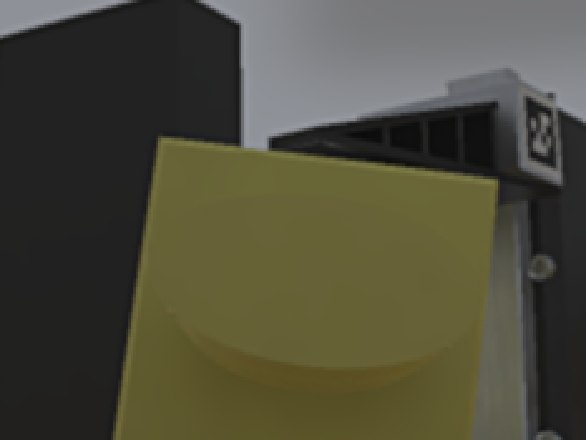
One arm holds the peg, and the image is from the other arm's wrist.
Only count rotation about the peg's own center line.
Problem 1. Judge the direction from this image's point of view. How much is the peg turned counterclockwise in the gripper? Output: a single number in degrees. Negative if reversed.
-8

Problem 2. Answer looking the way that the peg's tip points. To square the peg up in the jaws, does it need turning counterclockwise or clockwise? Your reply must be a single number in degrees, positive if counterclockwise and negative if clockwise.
-8

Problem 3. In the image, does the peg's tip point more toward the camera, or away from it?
Toward

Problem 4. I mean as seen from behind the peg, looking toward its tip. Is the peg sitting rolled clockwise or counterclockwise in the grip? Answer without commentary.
Counterclockwise

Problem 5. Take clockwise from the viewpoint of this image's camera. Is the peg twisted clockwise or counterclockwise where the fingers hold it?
Clockwise
